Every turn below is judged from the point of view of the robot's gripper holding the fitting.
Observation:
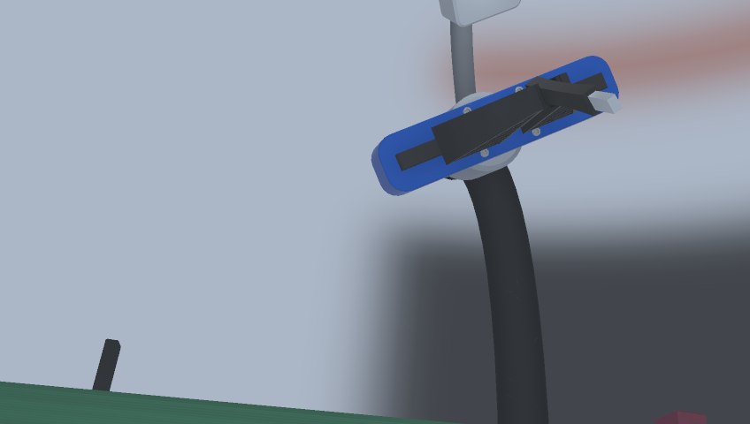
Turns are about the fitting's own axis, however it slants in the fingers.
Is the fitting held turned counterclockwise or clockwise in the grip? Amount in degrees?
15° clockwise
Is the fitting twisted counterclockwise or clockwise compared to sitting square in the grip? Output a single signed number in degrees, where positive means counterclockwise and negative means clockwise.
-15
